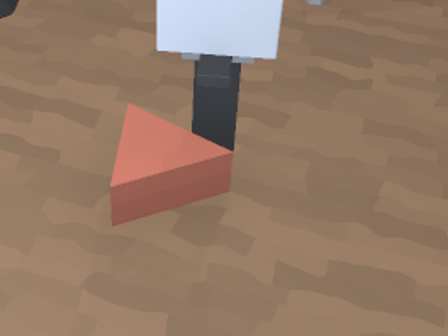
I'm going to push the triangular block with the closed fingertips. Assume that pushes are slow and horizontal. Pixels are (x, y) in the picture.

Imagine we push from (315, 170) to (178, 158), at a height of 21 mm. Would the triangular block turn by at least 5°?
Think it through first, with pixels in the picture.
In the picture, it goes mostly left.
The center of mass is at (157, 166). Projected to the push's height, it's at (157, 156).
The push's line passes through the center of mass.
Pushing left, through the center of mass, slides it with almost no turn.
Answer: No.
